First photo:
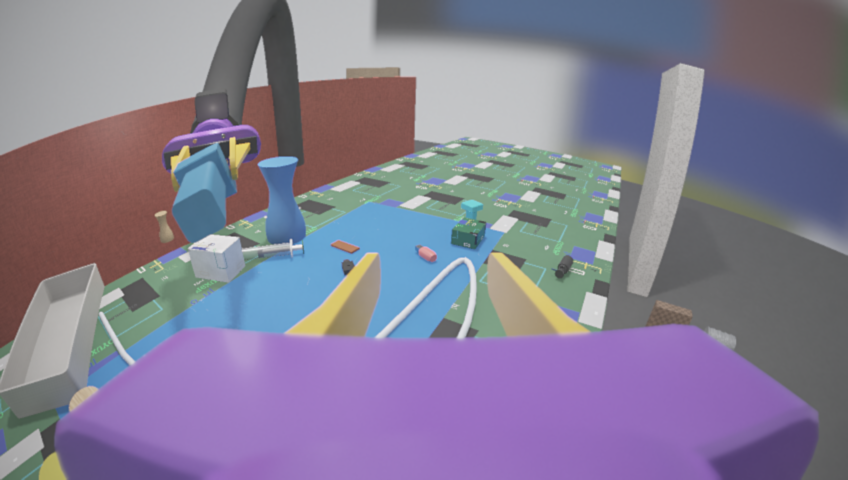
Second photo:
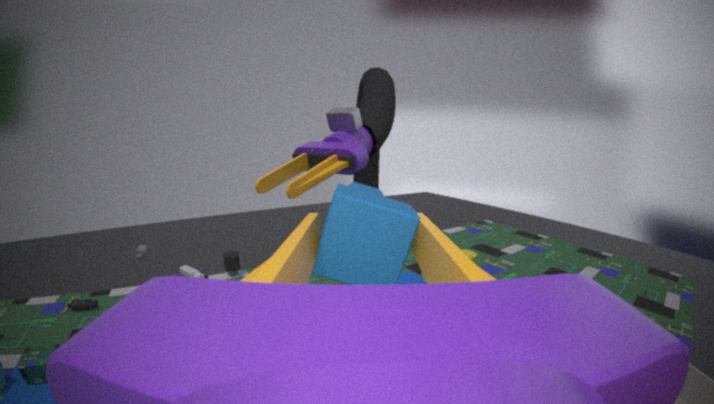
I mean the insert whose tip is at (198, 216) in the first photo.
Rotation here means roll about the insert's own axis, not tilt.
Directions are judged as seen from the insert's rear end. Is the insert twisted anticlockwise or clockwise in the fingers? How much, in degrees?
16.8° clockwise
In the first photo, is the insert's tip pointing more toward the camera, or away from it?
toward
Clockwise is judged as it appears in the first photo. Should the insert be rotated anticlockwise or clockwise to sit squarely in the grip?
clockwise
